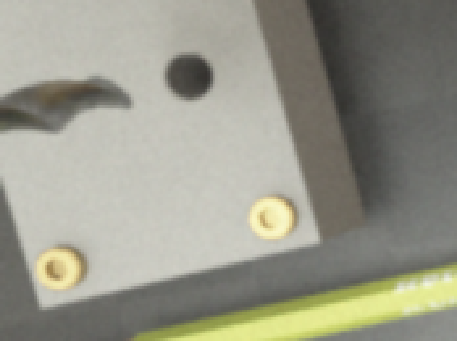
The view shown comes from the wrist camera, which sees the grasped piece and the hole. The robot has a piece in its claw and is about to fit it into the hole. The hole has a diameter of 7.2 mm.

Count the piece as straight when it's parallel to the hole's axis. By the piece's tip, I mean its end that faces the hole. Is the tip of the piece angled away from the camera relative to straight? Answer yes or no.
yes

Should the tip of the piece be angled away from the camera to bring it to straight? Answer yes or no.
no

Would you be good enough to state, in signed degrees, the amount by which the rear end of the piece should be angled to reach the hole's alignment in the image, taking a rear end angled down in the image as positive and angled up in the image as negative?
-7°

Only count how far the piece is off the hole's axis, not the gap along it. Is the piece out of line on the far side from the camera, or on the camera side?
On the far side from the camera, 2 mm.

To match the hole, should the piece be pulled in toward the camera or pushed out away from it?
Pulled in

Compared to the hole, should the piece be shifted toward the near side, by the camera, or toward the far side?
Toward the near side, 2 mm.

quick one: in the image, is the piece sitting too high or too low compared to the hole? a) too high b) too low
b
